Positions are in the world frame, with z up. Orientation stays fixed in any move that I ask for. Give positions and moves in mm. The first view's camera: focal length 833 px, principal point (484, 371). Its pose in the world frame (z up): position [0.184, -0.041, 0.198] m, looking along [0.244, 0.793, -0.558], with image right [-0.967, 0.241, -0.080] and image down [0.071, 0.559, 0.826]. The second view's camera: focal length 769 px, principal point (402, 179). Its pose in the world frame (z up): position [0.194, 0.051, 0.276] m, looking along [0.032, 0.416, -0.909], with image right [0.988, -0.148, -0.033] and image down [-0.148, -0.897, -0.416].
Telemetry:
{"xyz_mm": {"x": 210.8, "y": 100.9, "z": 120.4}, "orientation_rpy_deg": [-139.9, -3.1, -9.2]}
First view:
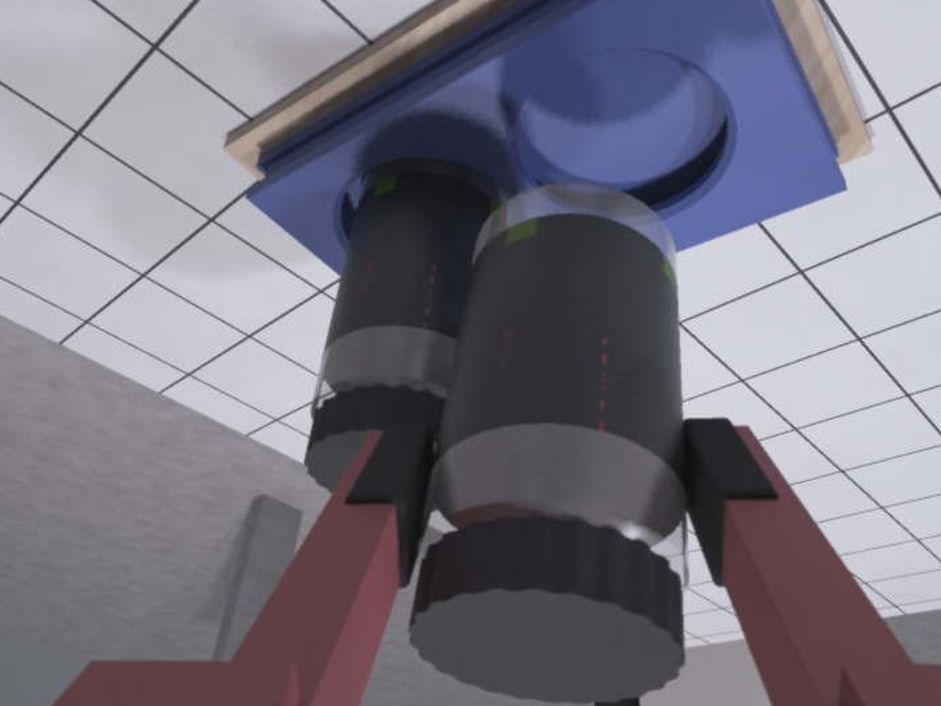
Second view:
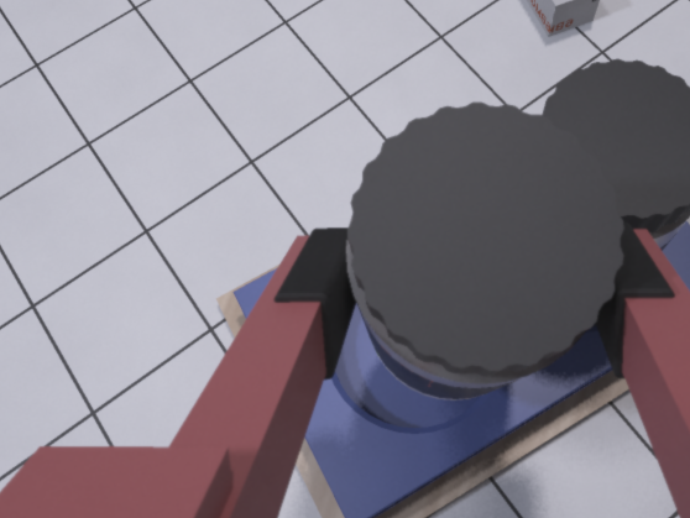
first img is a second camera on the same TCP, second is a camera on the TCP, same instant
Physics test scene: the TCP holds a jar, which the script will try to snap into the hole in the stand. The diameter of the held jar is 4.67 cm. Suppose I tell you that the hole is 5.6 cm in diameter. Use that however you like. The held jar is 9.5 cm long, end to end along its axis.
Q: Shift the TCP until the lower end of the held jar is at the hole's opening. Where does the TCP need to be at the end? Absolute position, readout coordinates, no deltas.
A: {"x": 200.4, "y": 105.1, "z": 79.1}
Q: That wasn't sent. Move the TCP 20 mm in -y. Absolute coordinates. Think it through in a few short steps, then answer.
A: Now at {"x": 210.8, "y": 100.9, "z": 120.4}
Move by {"x": 0.0, "y": -20.0, "z": 0.0}
x: 210.8 + 0.0 = 210.8
y: 100.9 - 20.0 = 80.9
z: 120.4 + 0.0 = 120.4
Final answer: {"x": 210.8, "y": 80.9, "z": 120.4}
